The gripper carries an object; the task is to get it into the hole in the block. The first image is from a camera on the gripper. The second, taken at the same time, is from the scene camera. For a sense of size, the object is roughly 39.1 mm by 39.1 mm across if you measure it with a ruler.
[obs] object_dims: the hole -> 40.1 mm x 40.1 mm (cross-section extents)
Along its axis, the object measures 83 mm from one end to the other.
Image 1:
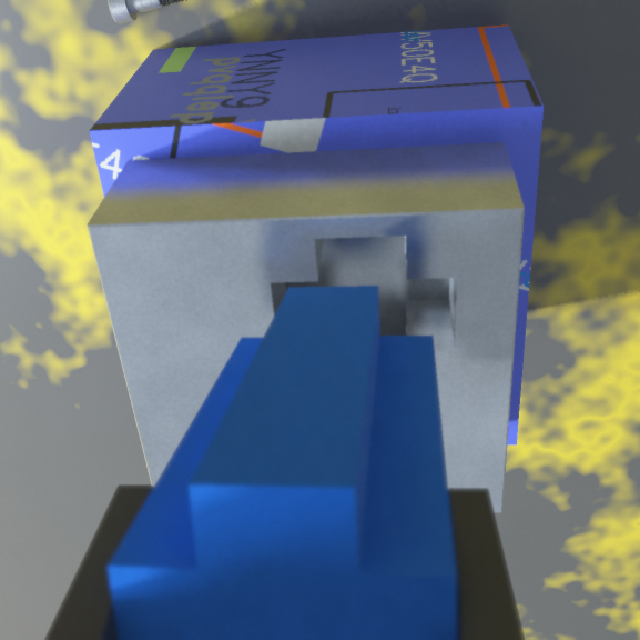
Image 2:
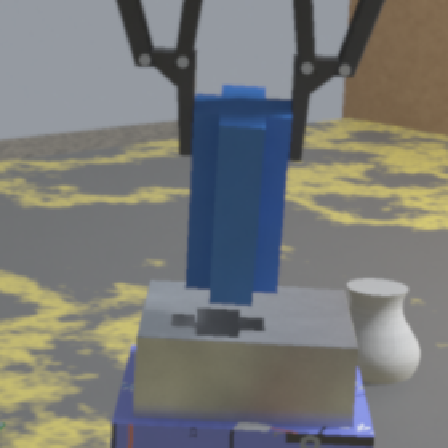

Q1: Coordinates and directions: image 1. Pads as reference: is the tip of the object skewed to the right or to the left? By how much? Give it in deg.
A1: Right, 1 deg
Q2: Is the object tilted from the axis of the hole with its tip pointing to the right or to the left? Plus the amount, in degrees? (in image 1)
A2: Right, 2 deg
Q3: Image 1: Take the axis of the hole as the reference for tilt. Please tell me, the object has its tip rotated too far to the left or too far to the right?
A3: Too far to the right.
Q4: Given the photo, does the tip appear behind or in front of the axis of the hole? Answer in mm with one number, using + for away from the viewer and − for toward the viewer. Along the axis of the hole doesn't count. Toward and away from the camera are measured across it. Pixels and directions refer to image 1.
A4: 3
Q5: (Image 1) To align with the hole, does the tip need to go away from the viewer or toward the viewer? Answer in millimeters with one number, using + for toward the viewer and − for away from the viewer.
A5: 3
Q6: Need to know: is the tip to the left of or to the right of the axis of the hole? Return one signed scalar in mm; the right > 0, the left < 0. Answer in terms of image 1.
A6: -5
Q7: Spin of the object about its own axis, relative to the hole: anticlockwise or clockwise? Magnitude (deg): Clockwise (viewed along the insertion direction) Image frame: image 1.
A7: 0 deg
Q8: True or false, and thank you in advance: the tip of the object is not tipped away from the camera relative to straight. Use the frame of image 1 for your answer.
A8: False
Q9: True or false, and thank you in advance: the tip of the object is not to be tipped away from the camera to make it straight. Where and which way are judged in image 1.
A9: True
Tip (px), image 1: (337, 377)
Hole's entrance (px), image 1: (363, 317)
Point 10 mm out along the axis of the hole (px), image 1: (362, 343)
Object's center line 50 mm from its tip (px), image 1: (311, 498)
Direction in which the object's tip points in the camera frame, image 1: [0.15, -0.30, 0.94]
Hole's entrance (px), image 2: (217, 322)
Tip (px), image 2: (231, 279)
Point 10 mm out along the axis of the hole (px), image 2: (218, 299)
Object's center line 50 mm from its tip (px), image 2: (238, 177)
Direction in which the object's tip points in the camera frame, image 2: [-0.06, 0.89, 0.45]
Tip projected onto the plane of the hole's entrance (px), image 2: (229, 320)
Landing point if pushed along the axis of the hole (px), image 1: (341, 327)
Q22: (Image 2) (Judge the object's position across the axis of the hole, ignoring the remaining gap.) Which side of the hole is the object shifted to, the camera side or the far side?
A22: The far side, 3 mm.
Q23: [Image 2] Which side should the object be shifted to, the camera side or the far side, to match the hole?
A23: The camera side, 3 mm.
